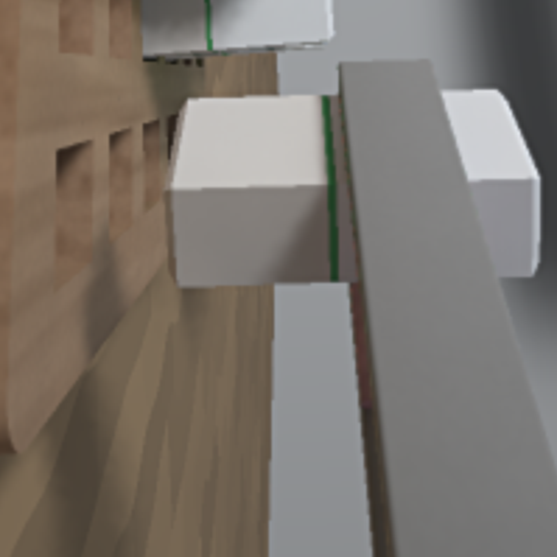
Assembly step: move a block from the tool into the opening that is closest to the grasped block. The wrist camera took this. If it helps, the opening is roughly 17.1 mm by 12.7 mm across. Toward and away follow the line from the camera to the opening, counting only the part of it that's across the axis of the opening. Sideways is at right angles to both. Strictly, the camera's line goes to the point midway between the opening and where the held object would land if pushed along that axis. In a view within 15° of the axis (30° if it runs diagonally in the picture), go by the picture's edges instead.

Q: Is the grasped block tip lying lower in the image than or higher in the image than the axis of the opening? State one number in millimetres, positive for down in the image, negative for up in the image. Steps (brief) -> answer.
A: Leading end at (174, 186), opening at (75, 208)
Gap along the axis ≈ 11.0 mm
Pushed straight in, it lands at (71, 194)
Its miss has a component of 14.0 px up in the image
Scale that way ≈ 10.56 px/mm
Offset = 14.0 / 10.56 = 1.3 mm
Answer: -1.3
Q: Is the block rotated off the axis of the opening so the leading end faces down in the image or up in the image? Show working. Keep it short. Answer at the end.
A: Leading end at (174, 186)
30 mm back along its center line: (457, 178)
If it were straight, that would be at (456, 165)
The difference has a component of 13.3 px down in the image
At about 10.58 px/mm, that's 13.3 / 10.58 = 1.3 mm
Its back end leans asin(1.3 / 30) = 2° that way, so its leading end points up in the image
Answer: up
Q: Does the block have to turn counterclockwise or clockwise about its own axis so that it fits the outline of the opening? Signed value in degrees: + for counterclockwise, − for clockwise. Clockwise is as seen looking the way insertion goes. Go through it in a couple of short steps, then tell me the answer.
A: Across its leading end, its midline runs from (172, 148) to (176, 224)
Matched to the opening, that would run from (175, 140) to (173, 234)
So it's rolled about 31° counterclockwise
Answer: -31
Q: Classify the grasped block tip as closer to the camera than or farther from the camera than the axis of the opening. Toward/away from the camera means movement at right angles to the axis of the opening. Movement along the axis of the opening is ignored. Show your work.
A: Leading end at (174, 186), opening at (75, 208)
Gap along the axis ≈ 11.0 mm
Pushed straight in, it lands at (71, 194)
Its miss has a component of 5.1 px closer to the camera
Scale that way ≈ 2.22 px/mm
Offset = 5.1 / 2.22 = 2.3 mm
Answer: closer
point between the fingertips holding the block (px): (386, 139)
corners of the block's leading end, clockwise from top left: (179, 111), (183, 182), (168, 271), (163, 191)
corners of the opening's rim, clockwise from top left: (56, 149), (93, 138), (92, 260), (53, 294)
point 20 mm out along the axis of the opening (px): (261, 194)
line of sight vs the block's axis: 83°
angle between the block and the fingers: 90°
